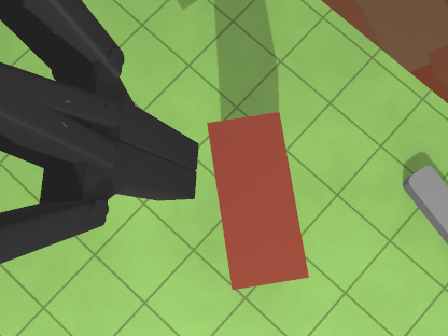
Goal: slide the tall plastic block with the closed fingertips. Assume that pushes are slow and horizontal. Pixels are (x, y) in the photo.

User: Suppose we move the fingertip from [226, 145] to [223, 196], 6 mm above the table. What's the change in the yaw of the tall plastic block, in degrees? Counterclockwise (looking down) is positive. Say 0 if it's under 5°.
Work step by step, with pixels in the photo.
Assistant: In the photo, it goes mostly down.
The center of mass is at [254, 218]. Projected to the push's height, it's at [253, 229].
The push's line passes left of the center of mass.
Pushing down, left of the center of mass, turns it counterclockwise.
Answer: 14
